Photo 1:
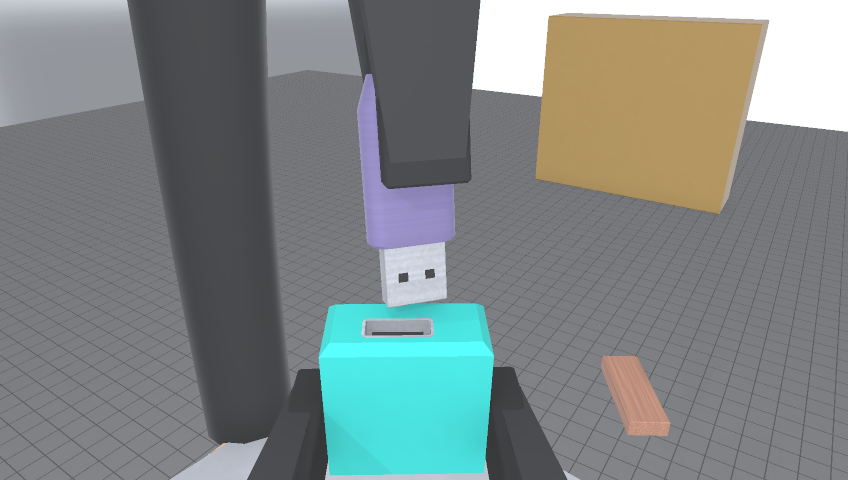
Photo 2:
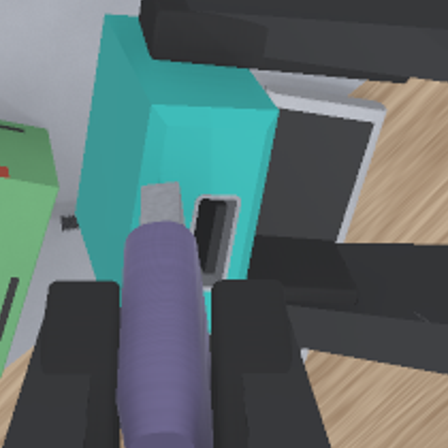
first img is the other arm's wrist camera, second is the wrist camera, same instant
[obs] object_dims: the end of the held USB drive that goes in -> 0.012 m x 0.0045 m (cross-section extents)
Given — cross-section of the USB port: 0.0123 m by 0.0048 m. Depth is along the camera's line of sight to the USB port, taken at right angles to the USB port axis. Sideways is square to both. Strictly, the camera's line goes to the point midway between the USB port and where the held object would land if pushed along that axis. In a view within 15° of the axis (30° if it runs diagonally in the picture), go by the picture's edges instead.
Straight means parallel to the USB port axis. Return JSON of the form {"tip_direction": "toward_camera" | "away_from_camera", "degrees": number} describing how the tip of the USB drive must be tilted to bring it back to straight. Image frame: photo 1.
{"tip_direction": "away_from_camera", "degrees": 13}

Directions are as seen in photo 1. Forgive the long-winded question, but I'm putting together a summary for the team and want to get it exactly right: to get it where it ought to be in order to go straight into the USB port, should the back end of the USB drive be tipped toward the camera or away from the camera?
Toward

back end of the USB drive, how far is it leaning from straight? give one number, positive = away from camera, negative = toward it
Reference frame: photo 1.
+13°

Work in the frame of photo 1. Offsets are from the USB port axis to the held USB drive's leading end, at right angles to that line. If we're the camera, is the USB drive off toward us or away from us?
away from us

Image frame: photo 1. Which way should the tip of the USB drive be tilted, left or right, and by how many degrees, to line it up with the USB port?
Left, 3 degrees

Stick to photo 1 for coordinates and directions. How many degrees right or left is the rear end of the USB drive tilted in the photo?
3° left.

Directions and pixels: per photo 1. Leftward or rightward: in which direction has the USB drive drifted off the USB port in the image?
Rightward

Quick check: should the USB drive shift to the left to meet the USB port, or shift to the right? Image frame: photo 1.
It should shift to the left.

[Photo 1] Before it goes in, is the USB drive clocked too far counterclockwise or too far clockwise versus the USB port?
counterclockwise

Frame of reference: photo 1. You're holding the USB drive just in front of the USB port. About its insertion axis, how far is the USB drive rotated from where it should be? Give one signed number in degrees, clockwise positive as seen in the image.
-17°

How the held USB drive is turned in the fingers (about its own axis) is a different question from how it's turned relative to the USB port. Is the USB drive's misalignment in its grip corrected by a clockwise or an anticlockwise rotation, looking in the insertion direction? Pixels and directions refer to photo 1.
Clockwise

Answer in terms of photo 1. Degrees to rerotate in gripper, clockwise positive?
+7°
